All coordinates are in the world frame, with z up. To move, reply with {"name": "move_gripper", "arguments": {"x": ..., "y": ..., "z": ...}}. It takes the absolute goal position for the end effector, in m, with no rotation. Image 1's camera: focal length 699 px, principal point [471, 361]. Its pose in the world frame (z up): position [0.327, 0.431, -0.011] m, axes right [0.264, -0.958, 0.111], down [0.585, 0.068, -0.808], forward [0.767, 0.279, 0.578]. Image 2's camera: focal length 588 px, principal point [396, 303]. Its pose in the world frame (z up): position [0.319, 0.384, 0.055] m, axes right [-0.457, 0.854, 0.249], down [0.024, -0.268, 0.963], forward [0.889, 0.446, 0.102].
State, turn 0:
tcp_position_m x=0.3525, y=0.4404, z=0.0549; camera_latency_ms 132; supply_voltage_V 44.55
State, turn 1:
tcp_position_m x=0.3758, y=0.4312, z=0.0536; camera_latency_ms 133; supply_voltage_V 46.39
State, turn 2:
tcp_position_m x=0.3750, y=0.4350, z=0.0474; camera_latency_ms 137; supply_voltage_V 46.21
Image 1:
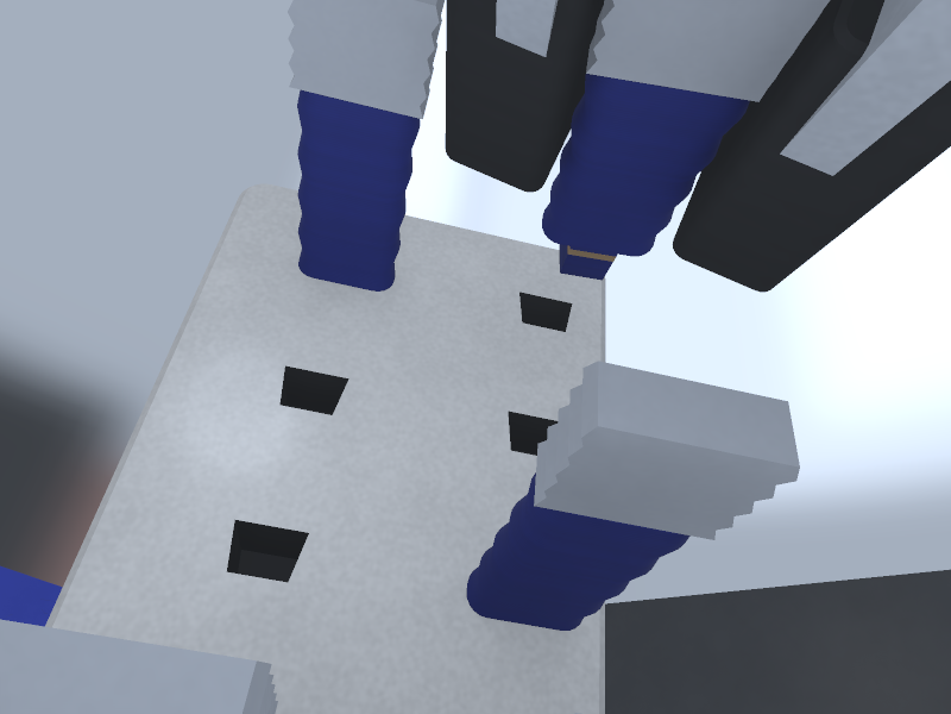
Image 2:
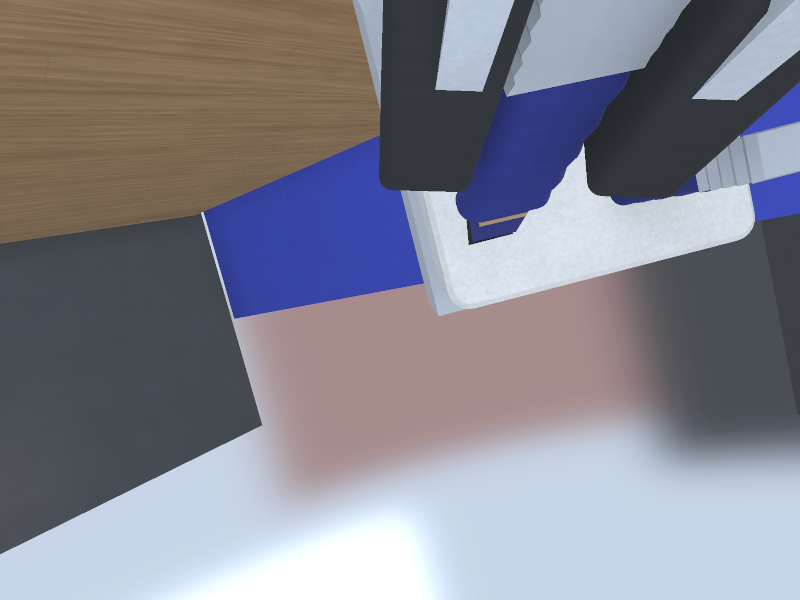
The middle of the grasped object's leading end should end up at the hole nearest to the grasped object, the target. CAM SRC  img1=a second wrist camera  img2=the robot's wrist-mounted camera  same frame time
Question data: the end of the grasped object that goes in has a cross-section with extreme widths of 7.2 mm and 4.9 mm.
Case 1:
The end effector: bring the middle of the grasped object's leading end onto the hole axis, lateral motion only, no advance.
{"name": "move_gripper", "arguments": {"x": 0.3742, "y": 0.4366, "z": 0.0474}}
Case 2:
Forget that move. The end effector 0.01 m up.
{"name": "move_gripper", "arguments": {"x": 0.3750, "y": 0.4350, "z": 0.0574}}
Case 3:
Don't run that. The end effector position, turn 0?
x=0.3525, y=0.4404, z=0.0549
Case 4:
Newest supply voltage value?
46.21 V
